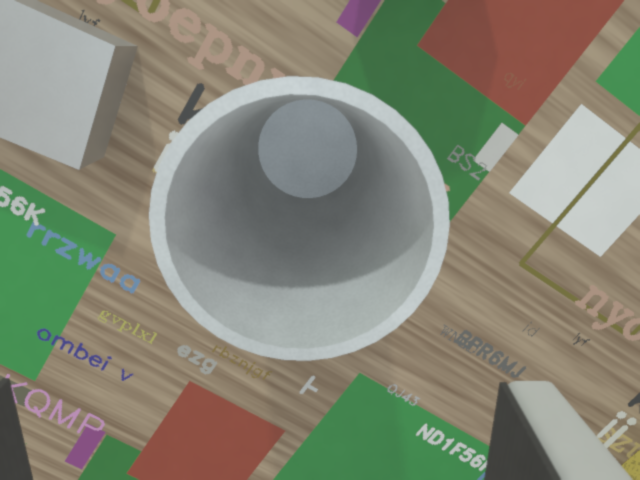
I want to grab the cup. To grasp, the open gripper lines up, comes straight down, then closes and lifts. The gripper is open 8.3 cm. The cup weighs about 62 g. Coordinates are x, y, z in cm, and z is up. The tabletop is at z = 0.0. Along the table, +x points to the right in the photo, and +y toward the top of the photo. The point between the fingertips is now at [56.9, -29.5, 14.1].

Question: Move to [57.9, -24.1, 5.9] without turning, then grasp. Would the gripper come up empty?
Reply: Yes

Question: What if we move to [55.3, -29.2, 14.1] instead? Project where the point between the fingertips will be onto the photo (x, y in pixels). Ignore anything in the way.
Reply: [163, 418]

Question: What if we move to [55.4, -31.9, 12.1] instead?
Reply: [204, 457]
